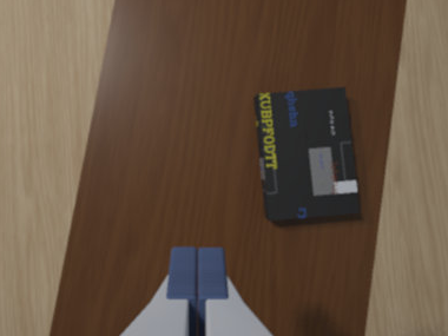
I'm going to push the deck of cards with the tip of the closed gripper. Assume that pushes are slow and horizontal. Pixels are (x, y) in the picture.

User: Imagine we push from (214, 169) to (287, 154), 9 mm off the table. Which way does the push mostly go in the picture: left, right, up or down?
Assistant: right

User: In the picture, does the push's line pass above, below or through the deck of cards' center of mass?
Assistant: Through it

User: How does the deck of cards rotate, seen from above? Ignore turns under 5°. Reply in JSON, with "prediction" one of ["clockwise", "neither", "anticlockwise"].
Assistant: {"prediction": "neither"}
